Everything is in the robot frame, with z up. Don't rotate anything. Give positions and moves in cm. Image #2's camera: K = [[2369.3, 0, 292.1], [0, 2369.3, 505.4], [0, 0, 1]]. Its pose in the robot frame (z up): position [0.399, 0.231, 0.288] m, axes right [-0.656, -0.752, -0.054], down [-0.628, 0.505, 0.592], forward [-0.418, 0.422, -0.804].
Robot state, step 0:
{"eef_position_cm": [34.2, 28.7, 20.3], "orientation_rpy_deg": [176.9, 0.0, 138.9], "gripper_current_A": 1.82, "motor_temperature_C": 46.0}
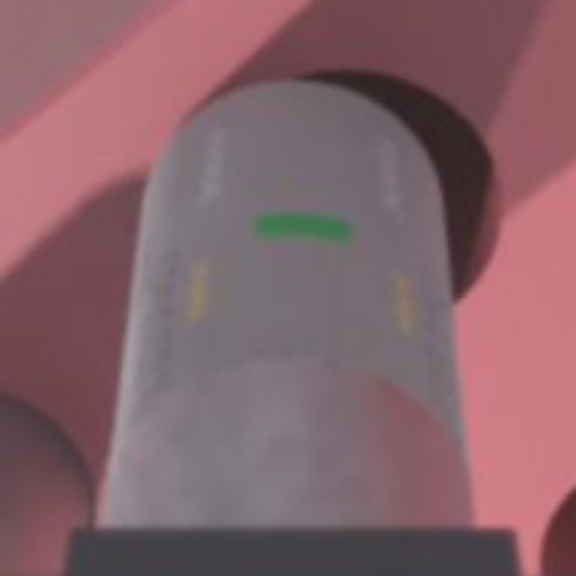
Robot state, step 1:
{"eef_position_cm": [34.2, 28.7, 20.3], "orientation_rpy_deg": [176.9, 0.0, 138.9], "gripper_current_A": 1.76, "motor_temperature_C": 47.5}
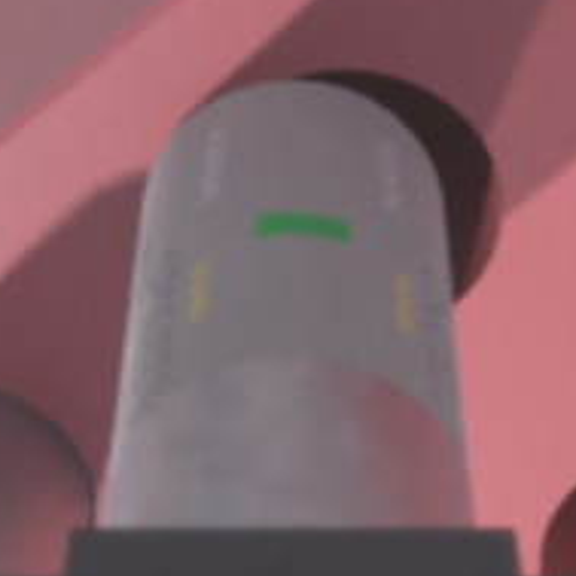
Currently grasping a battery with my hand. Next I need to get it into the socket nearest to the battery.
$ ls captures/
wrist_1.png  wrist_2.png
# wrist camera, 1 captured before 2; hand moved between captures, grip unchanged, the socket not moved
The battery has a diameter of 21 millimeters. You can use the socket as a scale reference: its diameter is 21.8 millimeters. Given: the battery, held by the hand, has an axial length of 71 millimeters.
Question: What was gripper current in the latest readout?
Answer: 1.76 A
